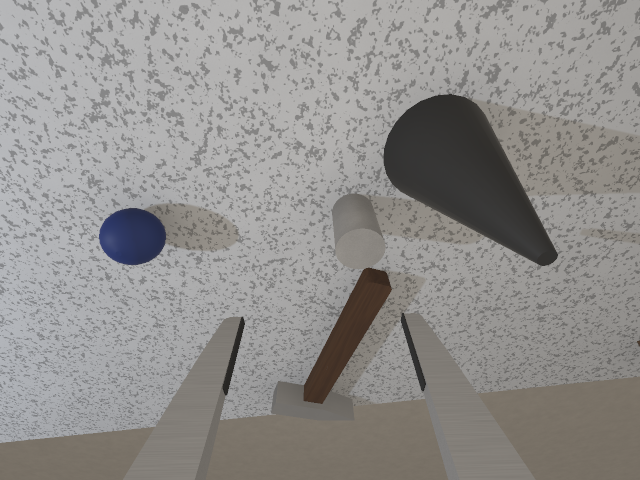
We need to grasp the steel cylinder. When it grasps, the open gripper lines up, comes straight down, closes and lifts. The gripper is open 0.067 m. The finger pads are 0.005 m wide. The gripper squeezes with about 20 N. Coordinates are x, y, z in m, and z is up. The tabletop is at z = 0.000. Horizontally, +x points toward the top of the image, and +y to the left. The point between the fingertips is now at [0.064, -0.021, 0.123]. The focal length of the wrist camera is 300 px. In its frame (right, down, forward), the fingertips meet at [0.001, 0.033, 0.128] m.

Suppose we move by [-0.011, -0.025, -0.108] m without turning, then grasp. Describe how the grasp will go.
It's held firmly, and lifts cleanly.

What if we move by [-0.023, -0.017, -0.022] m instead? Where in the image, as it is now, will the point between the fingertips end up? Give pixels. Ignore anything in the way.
[353, 315]

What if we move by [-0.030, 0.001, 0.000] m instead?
[319, 360]
